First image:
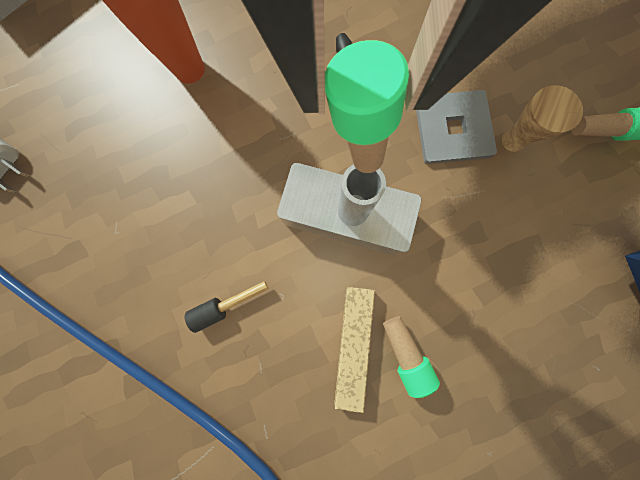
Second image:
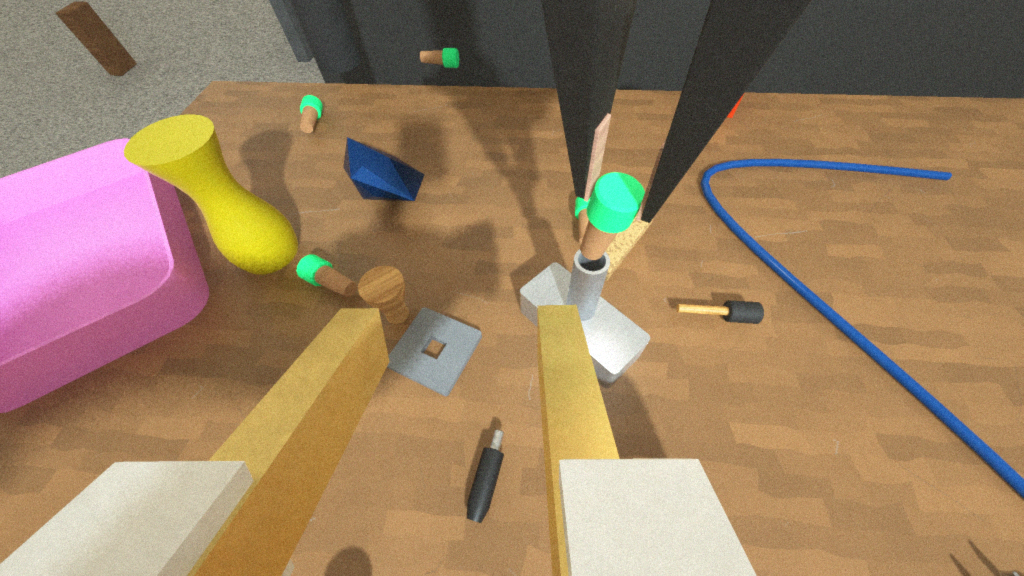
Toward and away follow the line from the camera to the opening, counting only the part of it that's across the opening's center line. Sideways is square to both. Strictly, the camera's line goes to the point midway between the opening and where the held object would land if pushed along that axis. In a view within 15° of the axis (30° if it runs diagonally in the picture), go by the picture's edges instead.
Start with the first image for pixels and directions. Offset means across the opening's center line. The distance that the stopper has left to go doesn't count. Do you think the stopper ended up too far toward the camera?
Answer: No
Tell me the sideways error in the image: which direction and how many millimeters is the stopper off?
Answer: Left, 1.6 mm
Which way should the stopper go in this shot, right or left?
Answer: It should go right.
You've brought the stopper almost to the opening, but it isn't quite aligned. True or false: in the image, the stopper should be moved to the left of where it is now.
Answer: False
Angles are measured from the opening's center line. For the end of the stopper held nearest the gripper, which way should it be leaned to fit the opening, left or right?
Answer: right
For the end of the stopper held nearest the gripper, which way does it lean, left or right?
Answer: left
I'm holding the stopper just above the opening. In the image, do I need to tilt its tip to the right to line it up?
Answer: No
